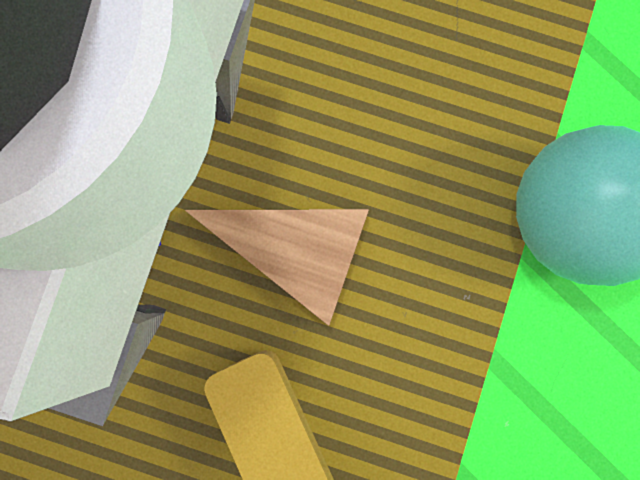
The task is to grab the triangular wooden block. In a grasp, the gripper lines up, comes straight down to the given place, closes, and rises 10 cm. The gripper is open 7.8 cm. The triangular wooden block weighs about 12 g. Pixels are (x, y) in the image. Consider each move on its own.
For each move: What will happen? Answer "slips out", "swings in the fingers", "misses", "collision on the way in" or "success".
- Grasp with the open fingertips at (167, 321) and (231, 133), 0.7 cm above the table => success
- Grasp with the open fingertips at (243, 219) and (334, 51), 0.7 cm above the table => collision on the way in
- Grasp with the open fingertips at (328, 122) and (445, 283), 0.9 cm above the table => misses
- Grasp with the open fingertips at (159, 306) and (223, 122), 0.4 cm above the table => success
